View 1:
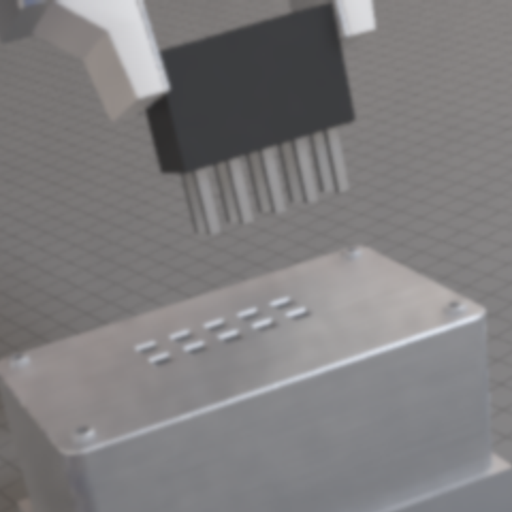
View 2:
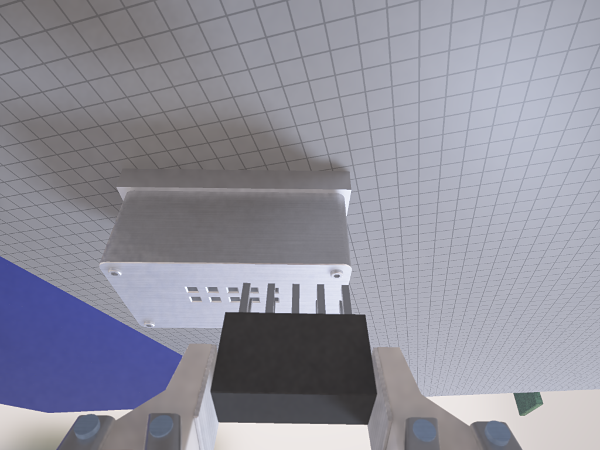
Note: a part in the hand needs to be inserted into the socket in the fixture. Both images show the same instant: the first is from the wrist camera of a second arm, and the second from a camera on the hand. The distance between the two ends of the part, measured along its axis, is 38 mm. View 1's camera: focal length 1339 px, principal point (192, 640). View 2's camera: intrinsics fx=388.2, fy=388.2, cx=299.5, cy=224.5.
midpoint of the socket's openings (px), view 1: (224, 330)
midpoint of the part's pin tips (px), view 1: (271, 211)
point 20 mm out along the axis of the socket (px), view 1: (209, 238)
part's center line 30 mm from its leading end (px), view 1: (240, 71)
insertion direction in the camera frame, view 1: [0.17, 0.80, 0.57]
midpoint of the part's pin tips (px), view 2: (295, 294)
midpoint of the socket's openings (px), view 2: (233, 295)
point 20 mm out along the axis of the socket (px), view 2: (228, 343)
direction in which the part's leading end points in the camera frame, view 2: [0.01, -0.64, 0.77]
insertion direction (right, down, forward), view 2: [0.00, -0.78, 0.63]
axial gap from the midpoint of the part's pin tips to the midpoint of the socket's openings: 13.0 mm
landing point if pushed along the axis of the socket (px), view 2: (295, 261)
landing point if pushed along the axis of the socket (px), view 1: (279, 266)
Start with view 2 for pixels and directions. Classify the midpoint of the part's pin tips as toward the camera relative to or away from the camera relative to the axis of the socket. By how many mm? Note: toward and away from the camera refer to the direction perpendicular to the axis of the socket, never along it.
toward, 27.0 mm
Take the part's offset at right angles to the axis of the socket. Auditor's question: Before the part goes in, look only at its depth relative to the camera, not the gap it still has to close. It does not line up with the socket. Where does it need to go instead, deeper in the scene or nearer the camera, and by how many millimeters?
Deeper in the scene, 27.0 mm
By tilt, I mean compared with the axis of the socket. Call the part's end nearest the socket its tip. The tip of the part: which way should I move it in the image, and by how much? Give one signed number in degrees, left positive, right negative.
2°
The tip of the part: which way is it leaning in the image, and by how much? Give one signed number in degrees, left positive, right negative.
-2°
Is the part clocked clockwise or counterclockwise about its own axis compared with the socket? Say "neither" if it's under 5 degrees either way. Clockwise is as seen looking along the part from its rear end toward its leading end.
neither
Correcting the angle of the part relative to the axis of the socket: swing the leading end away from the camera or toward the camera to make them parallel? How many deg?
toward, 11 degrees
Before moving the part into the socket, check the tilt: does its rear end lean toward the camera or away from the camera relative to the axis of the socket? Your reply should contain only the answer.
toward
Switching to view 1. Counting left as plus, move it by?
14.1 mm
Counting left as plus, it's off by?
-14.1 mm
